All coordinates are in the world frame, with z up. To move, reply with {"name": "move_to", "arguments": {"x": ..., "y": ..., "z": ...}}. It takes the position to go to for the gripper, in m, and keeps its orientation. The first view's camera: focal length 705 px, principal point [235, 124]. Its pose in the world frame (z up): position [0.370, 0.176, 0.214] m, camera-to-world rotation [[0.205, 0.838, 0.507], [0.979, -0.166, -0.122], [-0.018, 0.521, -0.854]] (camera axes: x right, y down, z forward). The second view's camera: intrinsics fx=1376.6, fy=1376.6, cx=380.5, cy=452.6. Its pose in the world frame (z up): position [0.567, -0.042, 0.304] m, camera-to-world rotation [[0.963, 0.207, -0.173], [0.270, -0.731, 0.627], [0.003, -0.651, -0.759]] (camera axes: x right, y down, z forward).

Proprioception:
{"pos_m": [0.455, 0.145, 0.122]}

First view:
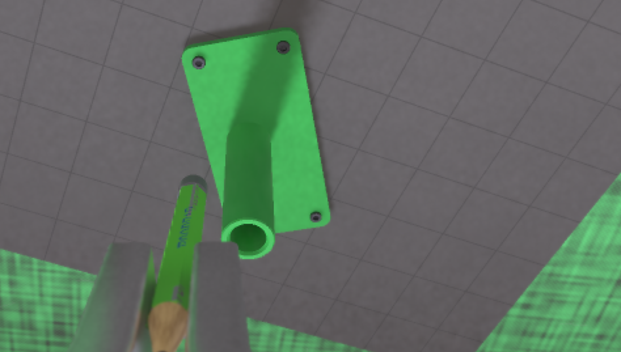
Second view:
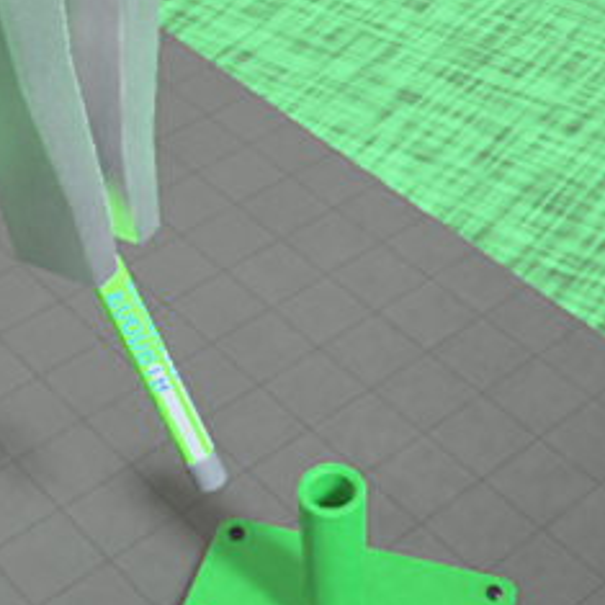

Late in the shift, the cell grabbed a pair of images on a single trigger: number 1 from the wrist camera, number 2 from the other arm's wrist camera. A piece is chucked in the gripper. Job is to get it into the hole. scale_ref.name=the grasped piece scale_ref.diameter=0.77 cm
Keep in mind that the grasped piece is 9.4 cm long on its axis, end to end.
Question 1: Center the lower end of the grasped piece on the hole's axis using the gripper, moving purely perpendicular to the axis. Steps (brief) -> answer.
Now at [0.455, 0.145, 0.122]
Move by [0.025, 0.010, 0.000]
x: 0.455 + 0.025 = 0.480
y: 0.145 + 0.010 = 0.155
z: 0.122 + 0.000 = 0.122
Answer: {"name": "move_to", "arguments": {"x": 0.480, "y": 0.155, "z": 0.122}}
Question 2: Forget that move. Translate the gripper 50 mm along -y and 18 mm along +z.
{"name": "move_to", "arguments": {"x": 0.455, "y": 0.095, "z": 0.140}}
